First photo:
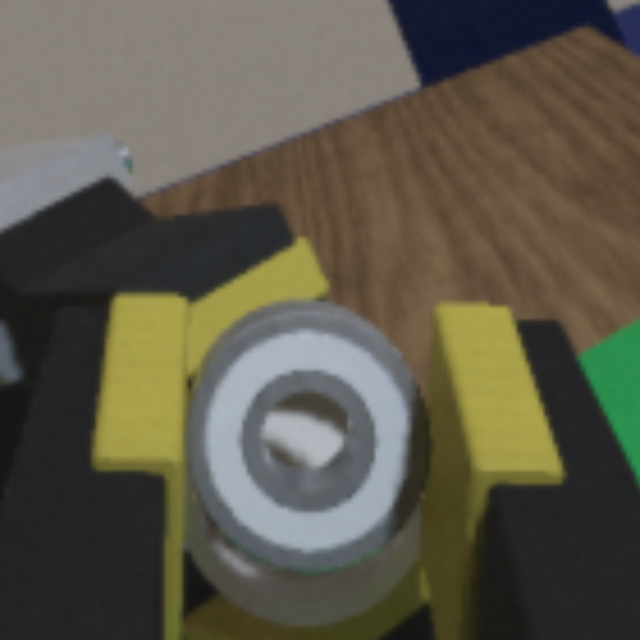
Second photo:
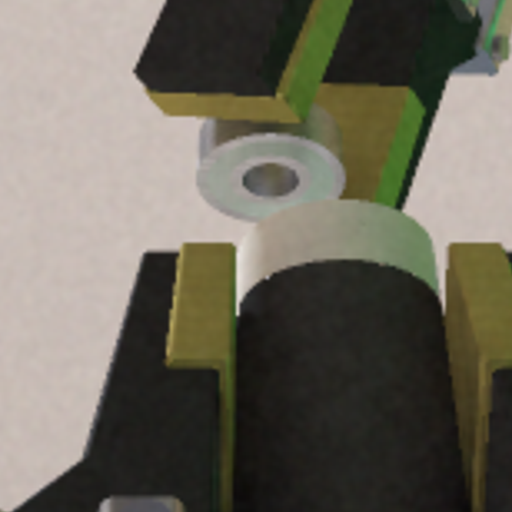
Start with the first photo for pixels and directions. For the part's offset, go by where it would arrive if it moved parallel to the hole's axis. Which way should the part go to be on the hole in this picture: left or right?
right

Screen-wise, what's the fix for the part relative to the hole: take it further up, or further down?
Take it further down on the screen.

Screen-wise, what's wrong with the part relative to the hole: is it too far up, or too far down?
It's too far up on the screen.

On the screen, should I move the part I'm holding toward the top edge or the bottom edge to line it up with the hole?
bottom
